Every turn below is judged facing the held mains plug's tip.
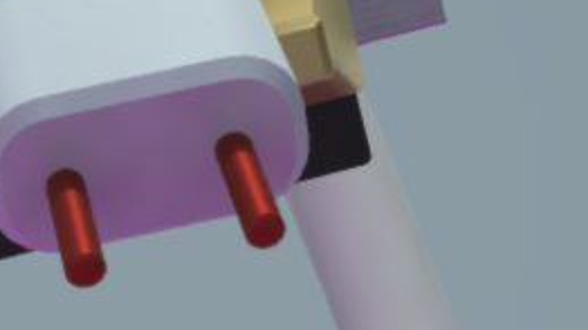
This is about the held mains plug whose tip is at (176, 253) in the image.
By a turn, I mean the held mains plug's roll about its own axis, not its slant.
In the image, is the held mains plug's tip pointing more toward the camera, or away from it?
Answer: Toward
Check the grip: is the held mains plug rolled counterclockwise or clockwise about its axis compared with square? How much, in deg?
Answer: 3° clockwise
